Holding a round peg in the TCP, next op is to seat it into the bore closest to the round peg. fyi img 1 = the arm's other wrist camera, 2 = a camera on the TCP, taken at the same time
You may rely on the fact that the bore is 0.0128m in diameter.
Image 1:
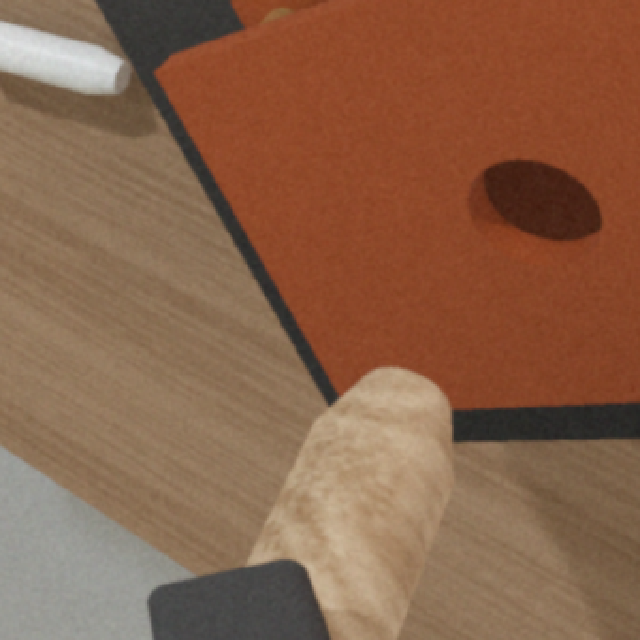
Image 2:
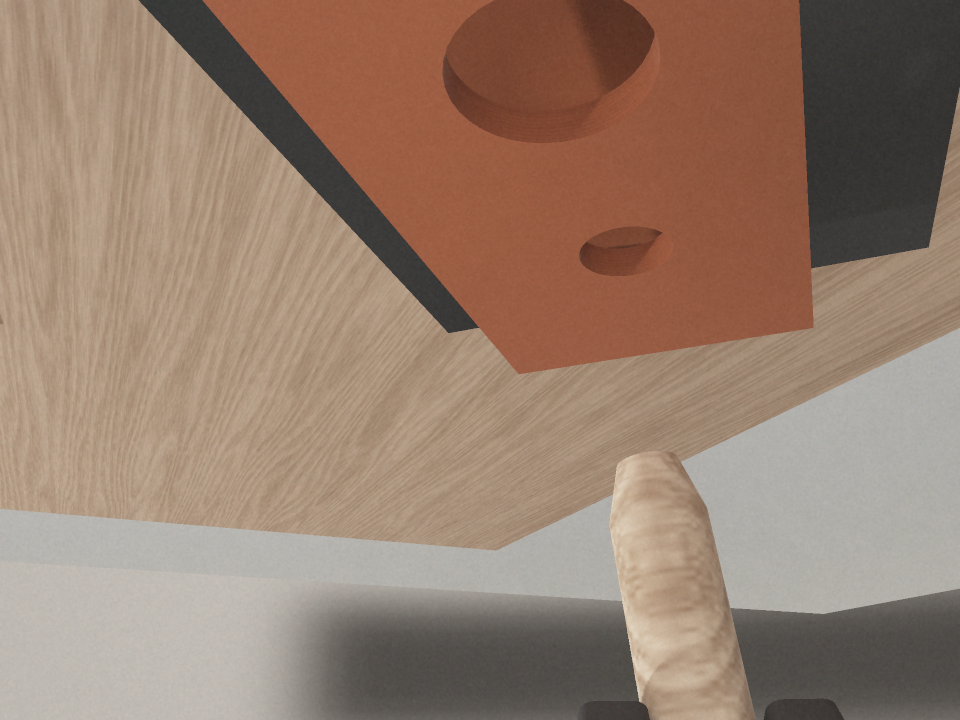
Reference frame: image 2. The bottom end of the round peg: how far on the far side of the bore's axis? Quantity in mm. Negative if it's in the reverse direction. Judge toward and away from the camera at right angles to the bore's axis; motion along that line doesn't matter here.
2
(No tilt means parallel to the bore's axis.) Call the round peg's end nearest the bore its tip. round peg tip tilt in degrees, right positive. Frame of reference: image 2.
-5
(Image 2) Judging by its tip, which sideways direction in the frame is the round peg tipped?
Left
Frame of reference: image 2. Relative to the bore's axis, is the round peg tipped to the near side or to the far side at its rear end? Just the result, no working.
Near side
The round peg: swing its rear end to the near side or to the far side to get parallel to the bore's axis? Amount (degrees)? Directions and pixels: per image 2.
3 degrees to the far side
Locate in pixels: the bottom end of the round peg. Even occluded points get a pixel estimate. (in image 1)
[405, 399]
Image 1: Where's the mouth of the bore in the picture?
[533, 213]
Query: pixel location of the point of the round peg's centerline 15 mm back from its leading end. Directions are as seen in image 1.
[348, 532]
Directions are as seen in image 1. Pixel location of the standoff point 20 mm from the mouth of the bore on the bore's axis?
[462, 333]
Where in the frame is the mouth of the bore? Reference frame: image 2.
[625, 252]
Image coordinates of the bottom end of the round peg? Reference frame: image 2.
[647, 462]
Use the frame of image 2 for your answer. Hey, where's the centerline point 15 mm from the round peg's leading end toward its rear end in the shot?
[671, 583]
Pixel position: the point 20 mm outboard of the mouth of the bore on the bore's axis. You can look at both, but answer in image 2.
[638, 387]
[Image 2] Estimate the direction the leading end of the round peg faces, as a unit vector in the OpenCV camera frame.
[-0.09, -0.87, 0.48]
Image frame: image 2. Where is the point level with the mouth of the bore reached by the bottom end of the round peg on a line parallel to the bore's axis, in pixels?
[627, 258]
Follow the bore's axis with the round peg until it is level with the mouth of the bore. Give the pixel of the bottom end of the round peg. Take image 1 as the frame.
[516, 216]
